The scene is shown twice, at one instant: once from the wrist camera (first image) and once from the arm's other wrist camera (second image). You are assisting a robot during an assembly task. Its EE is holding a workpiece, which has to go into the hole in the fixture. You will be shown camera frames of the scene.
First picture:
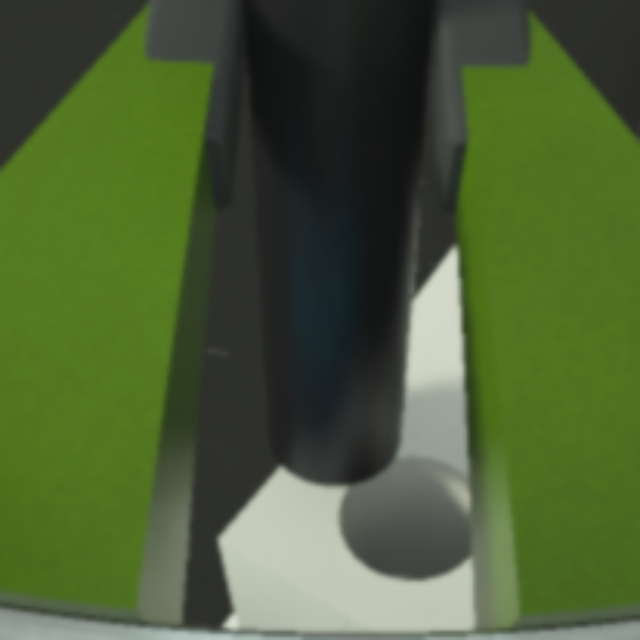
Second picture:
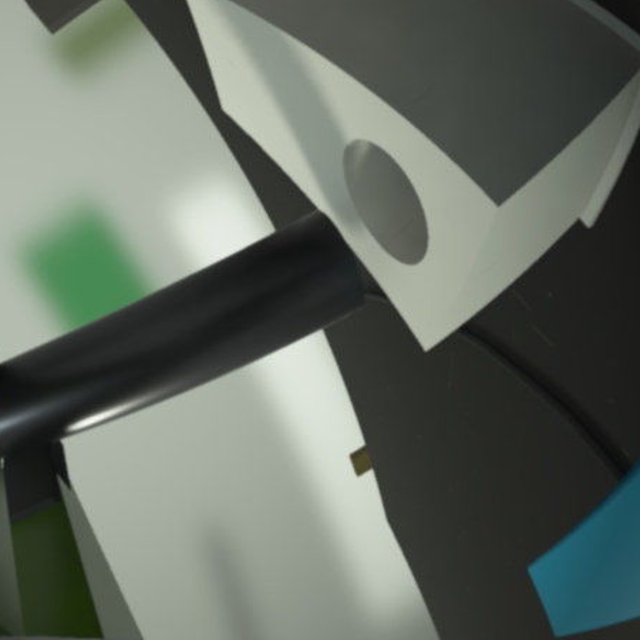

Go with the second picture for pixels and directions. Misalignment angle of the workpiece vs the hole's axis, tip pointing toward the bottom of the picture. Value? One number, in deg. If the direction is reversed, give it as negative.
3.4
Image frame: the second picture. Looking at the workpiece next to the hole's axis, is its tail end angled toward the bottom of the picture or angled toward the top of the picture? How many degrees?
Up, 3.4 degrees
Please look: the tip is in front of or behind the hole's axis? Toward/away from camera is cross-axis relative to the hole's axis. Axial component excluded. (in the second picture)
Behind
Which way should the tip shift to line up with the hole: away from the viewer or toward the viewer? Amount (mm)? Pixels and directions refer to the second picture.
Toward, 15.0 mm
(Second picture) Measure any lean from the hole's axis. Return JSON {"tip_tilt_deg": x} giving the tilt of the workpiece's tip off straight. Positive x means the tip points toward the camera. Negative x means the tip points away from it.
{"tip_tilt_deg": 6.2}
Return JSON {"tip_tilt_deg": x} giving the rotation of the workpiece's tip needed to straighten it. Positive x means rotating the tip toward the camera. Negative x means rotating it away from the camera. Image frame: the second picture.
{"tip_tilt_deg": -6.2}
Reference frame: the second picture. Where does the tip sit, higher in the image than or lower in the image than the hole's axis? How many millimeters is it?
Lower, 3.7 mm
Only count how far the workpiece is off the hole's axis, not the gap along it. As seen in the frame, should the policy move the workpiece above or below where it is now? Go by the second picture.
Above
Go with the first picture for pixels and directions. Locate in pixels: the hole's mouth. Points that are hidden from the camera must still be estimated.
[412, 517]
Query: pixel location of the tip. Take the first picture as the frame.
[335, 434]
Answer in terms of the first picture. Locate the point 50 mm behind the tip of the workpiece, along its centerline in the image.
[337, 173]
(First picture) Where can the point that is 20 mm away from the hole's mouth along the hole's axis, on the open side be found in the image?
[422, 454]
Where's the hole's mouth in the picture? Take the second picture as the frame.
[383, 203]
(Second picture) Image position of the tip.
[339, 259]
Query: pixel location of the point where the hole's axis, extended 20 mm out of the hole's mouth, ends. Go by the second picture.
[278, 267]
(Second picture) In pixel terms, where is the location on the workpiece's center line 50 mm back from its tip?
[91, 376]
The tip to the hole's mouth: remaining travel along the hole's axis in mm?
5.6 mm
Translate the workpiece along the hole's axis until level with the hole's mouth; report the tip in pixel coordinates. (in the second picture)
[362, 244]
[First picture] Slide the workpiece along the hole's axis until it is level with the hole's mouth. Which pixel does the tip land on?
[334, 451]
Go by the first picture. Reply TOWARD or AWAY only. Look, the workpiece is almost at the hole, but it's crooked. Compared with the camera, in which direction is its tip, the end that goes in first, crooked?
TOWARD
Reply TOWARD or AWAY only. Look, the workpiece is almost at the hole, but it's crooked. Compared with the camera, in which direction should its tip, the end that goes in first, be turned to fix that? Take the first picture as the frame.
AWAY
